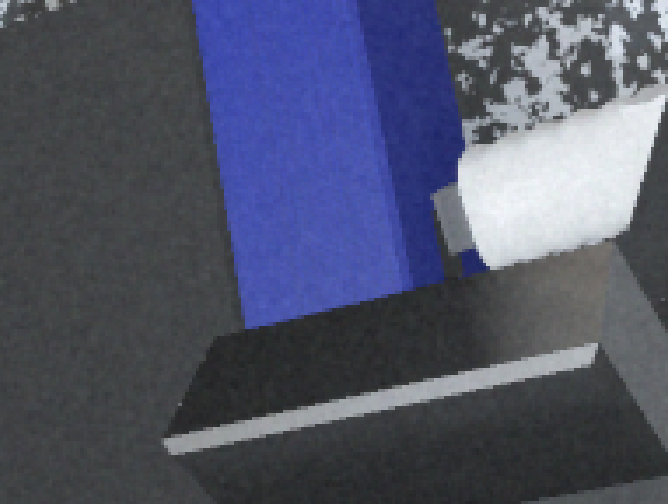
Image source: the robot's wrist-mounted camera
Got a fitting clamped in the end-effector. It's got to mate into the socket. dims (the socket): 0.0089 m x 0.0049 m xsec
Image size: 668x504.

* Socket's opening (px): (447, 243)
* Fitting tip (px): (446, 219)
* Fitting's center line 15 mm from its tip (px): (551, 186)
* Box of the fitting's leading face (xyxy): [430, 185, 462, 254]
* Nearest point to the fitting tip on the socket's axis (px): (450, 242)
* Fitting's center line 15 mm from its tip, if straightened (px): (551, 192)
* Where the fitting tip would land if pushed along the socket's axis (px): (444, 220)

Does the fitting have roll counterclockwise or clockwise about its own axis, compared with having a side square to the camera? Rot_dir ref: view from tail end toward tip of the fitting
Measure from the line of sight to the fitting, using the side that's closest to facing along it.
Counterclockwise

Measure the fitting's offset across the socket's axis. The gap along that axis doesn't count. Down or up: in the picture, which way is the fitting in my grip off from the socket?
up

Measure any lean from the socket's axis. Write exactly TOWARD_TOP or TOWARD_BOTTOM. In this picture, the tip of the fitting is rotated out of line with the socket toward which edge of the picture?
TOWARD_BOTTOM

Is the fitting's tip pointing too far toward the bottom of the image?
Yes
